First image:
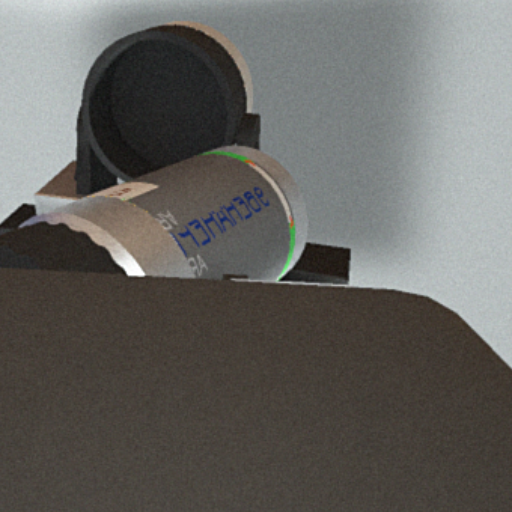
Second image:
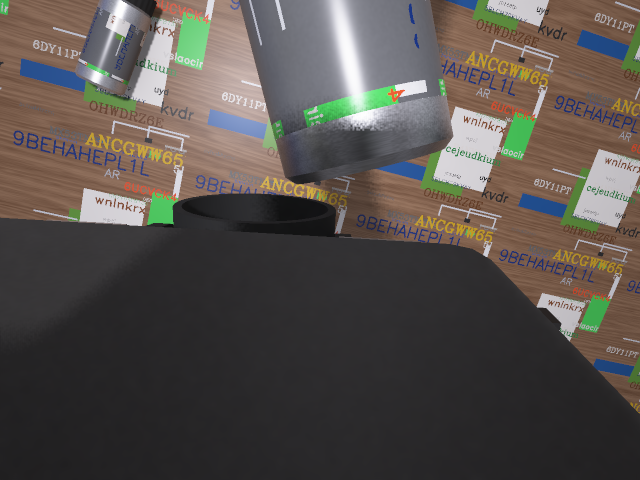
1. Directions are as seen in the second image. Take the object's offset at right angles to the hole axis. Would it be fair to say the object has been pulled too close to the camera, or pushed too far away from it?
pulled

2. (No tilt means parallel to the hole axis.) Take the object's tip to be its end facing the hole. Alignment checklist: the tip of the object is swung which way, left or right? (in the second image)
right

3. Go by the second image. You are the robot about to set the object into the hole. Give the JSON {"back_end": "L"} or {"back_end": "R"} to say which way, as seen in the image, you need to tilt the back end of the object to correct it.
{"back_end": "R"}

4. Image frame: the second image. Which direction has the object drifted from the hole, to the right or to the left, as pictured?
It has drifted to the right.

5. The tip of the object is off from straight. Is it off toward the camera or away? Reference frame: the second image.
toward

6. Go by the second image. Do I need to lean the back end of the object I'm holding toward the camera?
Yes.
